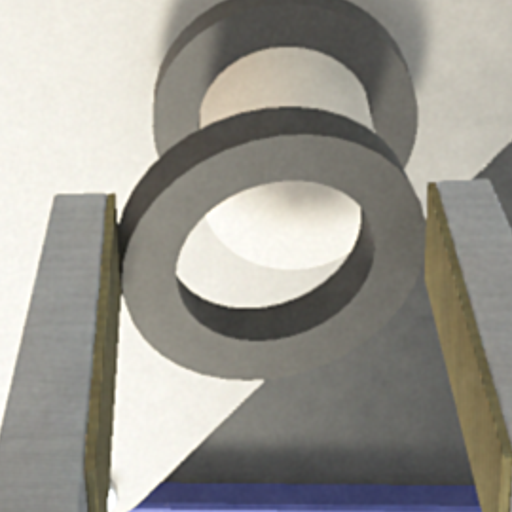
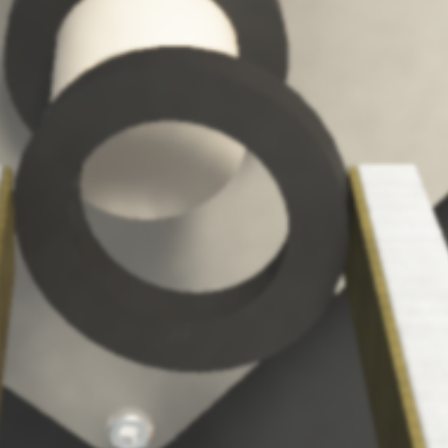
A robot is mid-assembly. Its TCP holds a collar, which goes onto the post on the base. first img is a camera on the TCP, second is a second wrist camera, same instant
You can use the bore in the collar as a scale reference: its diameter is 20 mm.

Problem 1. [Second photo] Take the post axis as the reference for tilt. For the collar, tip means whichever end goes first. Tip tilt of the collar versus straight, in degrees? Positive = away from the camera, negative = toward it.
+6°
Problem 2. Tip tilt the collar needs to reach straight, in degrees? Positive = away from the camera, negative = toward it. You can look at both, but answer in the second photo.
-6°
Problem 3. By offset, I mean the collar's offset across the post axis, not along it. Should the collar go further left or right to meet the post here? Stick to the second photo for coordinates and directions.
left
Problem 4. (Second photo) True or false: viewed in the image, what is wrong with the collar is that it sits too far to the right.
True
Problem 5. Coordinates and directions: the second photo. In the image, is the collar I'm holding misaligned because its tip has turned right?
Yes
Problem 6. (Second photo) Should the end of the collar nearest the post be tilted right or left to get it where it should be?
left
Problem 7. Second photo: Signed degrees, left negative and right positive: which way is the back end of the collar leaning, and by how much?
-10°
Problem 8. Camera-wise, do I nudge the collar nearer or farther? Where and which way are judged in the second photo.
nearer
